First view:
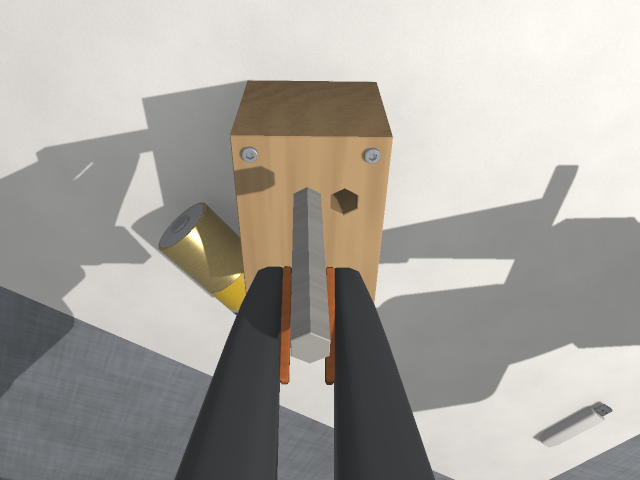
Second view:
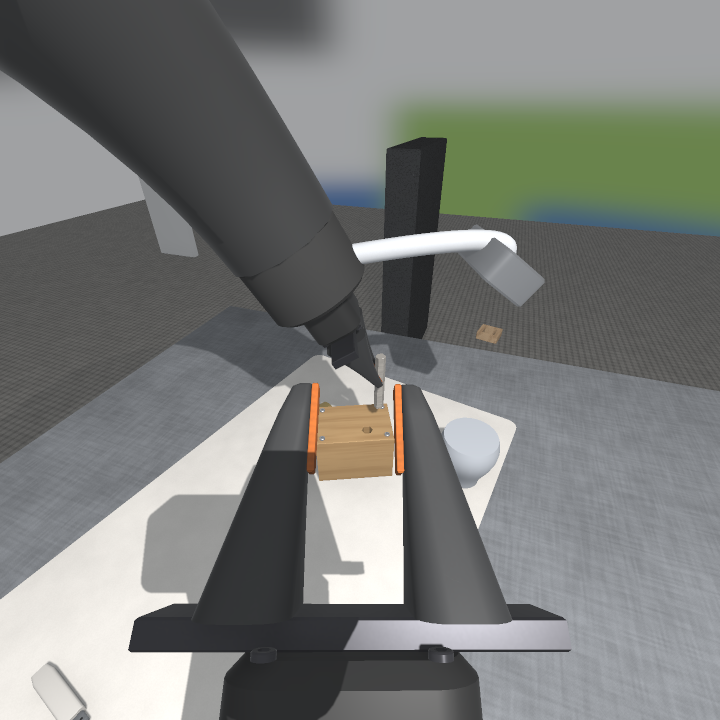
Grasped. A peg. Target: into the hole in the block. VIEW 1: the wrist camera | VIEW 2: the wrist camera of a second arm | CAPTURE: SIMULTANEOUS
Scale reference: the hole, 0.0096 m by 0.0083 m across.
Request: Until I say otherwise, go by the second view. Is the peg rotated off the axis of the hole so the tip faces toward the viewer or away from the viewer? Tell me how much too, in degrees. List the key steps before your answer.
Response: Tip at (378, 405)
50 mm back along its center line: (380, 358)
If it were straight, that would be at (379, 357)
The difference has a component of 0.8 px toward the viewer
At about 0.7 px/mm, that's 0.8 / 0.7 = 1.1 mm
Its back end leans asin(1.1 / 50) = 1° that way, so its tip points away from the viewer
Final answer: away, 1°
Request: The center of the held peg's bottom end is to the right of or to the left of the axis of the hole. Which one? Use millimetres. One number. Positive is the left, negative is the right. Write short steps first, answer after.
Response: Tip at (378, 405), hole at (367, 429)
Gap along the axis ≈ 16.4 mm
Pushed straight in, it lands at (378, 420)
Its miss has a component of 10.9 px to the right
Scale that way ≈ 1.14 px/mm
Offset = 10.9 / 1.14 = 9.6 mm
Final answer: -9.6
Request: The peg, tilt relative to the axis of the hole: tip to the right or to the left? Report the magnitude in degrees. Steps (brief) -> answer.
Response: Tip at (378, 405)
50 mm back along its center line: (380, 358)
If it were straight, that would be at (379, 357)
The difference has a component of 0.6 px to the right
At about 1.27 px/mm, that's 0.6 / 1.27 = 0.5 mm
Its back end leans asin(0.5 / 50) = 1° that way, so its tip points to the left
Final answer: left, 1°
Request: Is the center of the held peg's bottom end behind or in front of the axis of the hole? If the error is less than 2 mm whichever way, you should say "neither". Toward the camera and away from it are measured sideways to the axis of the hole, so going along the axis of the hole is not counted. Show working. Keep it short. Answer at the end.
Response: The second view: tip at (378, 405), hole at (367, 429)
The first view: tip at (307, 200), hole at (343, 202)
Let g be the gap along the axis, d the offset away from the second view's camera, and s the offset to the right in the second view
s ≈ 9.5 mm
In the second view it looks 20.3 mm out along the axis: 0.72 g + 0.7 d - 0.01 s = 20.3
In the first view it looks -9.8 mm across the axis (right is positive): -0.97 d + 0.24 s = -9.8
Solving: g = 16.2 mm, d = 12.5 mm
Final answer: behind
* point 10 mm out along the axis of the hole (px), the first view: (345, 220)
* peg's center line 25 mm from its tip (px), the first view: (308, 257)
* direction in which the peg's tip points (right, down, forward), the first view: [-0.03, -0.59, 0.81]
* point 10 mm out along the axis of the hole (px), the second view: (367, 421)
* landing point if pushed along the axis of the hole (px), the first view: (307, 170)
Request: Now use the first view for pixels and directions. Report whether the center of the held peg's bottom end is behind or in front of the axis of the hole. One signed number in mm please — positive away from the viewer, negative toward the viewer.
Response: -11.5
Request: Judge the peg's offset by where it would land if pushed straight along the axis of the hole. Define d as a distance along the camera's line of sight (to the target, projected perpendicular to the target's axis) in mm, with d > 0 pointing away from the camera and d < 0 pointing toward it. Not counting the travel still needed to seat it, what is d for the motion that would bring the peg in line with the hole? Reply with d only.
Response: 11.5
